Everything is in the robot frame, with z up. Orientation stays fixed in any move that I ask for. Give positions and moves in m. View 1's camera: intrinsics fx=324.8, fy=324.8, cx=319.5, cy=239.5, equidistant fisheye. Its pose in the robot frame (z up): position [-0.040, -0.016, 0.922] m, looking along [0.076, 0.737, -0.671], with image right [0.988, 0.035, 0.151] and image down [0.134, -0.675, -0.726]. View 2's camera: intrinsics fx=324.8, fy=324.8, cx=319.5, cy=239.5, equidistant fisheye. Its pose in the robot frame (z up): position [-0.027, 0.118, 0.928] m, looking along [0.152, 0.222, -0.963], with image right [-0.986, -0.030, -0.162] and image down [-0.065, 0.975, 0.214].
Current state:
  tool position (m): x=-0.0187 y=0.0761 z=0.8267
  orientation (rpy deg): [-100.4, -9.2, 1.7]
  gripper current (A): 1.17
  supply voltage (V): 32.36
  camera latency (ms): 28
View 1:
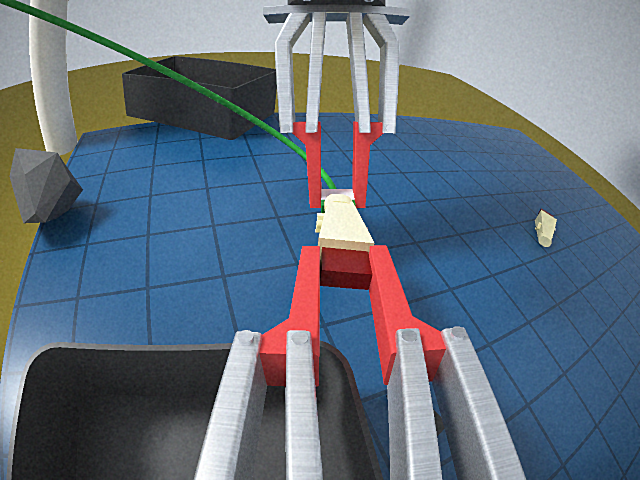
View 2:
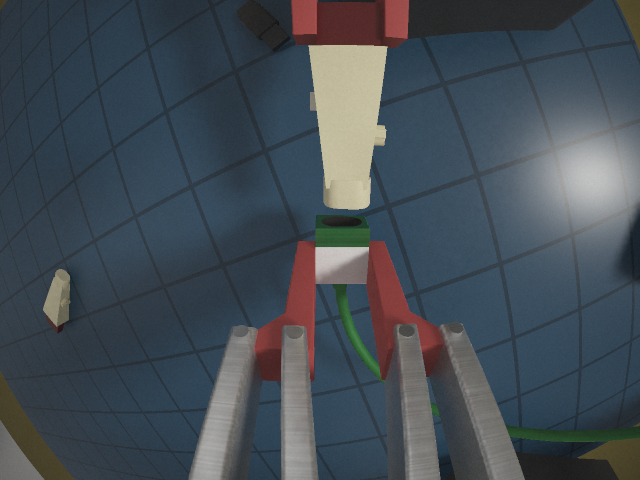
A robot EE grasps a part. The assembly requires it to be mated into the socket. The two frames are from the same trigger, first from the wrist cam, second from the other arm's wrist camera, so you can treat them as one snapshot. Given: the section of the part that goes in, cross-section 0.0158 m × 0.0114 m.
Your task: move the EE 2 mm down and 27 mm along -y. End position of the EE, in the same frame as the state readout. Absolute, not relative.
x=-0.0187 y=0.0491 z=0.8247
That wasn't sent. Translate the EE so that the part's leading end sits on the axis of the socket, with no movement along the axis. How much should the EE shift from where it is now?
x=0.0029 y=-0.0026 z=-0.0144
